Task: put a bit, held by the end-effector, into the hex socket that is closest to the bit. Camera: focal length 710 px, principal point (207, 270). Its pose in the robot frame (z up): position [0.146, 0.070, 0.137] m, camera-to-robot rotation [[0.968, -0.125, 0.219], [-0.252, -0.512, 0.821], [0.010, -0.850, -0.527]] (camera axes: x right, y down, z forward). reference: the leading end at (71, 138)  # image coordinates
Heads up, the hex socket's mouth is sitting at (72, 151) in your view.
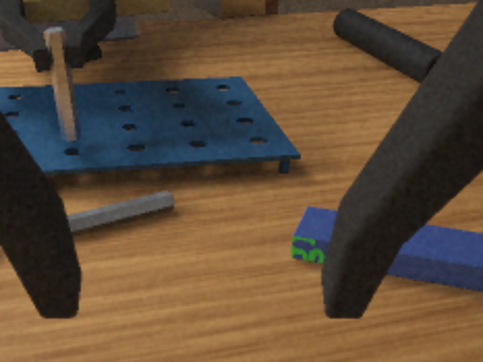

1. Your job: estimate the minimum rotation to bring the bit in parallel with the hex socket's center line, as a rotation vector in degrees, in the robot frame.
[-1, 3, 0]
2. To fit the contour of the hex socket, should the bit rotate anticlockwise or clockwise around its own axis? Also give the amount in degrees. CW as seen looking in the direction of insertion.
Hard to tell from this view: somewhere between 32.0° clockwise and 17.0° anticlockwise. A closer look or another angle would help.
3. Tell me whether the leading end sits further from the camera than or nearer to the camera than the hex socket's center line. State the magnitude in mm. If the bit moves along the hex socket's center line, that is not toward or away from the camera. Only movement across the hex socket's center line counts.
Can't tell exactly from this view: probably between 6.0 mm nearer and 5.0 mm further. A closer look or another angle would help.
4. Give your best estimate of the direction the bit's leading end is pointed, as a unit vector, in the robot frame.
[0.06, 0.02, -1.00]
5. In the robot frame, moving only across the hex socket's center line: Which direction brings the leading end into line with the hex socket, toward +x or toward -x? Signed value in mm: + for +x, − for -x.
-0.2
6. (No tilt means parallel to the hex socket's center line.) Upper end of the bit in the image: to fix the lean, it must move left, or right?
right
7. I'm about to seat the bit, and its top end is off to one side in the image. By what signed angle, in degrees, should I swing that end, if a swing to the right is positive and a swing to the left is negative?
3.3°
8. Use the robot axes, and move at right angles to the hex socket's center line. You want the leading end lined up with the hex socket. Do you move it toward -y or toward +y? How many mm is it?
Can't tell exactly from this view: probably between 6.0 mm -y and 5.0 mm +y. I'd look again from closer, or from another side.
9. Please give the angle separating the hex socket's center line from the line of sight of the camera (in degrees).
68.0
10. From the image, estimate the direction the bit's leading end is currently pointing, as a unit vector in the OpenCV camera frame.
[0.04, 0.83, 0.55]
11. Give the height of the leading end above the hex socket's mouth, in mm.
5.2
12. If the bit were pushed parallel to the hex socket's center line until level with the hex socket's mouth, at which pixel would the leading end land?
(72, 149)
